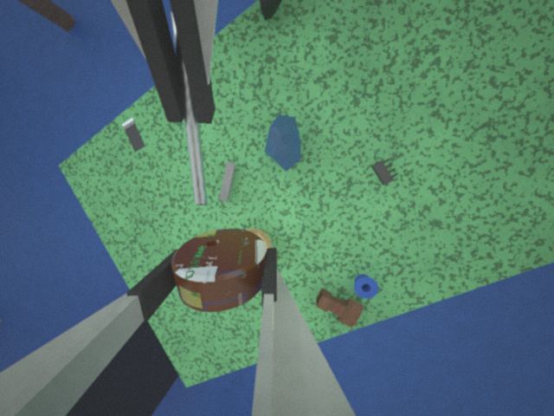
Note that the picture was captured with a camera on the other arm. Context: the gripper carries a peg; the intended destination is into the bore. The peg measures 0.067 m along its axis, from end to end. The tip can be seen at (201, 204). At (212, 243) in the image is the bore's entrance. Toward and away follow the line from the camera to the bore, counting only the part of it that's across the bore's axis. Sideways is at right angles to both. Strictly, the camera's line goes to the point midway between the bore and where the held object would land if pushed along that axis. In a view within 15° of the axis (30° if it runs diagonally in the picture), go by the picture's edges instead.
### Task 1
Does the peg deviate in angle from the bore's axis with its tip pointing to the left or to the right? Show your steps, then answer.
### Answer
Tip at (201, 204)
30 mm back along its center line: (193, 131)
If it were straight, that would be at (190, 131)
The difference has a component of 2.8 px to the right
At about 2.76 px/mm, that's 2.8 / 2.76 = 1.0 mm
Its back end leans asin(1.0 / 30) = 2° that way, so its tip points to the left
=> left
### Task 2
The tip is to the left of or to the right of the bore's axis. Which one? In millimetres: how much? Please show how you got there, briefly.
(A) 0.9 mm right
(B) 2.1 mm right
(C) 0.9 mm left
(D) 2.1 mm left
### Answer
Tip at (201, 204), bore at (212, 243)
Gap along the axis ≈ 21.2 mm
Pushed straight in, it lands at (208, 245)
Its miss has a component of 4.5 px to the left
Scale that way ≈ 2.18 px/mm
Offset = 4.5 / 2.18 = 2.1 mm
=> D
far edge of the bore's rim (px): (211, 240)
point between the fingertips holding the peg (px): (193, 116)
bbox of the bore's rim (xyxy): [206, 240, 218, 246]
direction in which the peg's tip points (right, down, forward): [-0.02, 0.94, 0.33]
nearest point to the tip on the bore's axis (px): (206, 202)
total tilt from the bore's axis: 2 degrees
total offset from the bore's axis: 2.5 mm
